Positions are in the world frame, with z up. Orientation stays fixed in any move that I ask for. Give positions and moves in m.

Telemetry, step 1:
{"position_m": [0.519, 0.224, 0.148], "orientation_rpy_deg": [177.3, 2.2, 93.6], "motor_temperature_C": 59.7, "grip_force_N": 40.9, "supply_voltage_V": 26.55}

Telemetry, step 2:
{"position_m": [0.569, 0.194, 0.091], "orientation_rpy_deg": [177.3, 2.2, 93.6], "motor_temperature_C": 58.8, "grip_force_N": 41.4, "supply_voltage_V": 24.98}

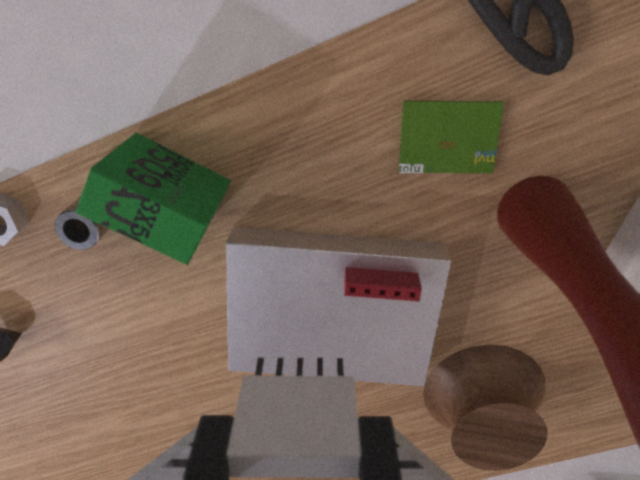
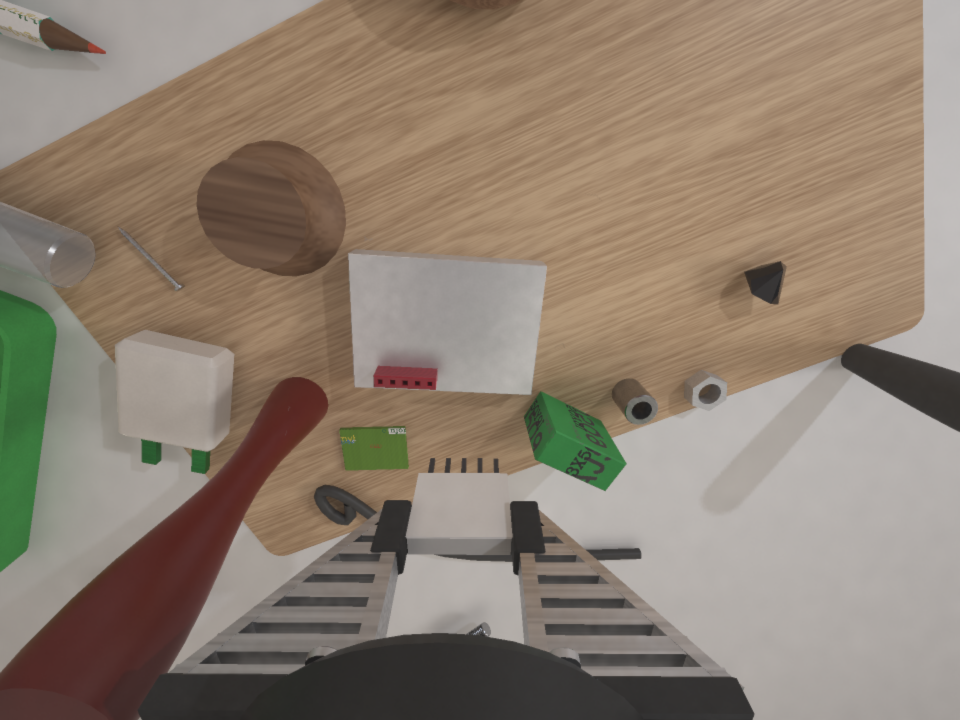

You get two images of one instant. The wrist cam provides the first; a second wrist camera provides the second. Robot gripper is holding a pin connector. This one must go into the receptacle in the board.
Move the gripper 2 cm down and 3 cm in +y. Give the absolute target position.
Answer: [0.569, 0.224, 0.071]
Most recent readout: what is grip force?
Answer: 41.4 N
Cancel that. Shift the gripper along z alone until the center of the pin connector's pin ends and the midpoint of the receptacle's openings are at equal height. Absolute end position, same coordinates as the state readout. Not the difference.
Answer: [0.569, 0.194, 0.047]
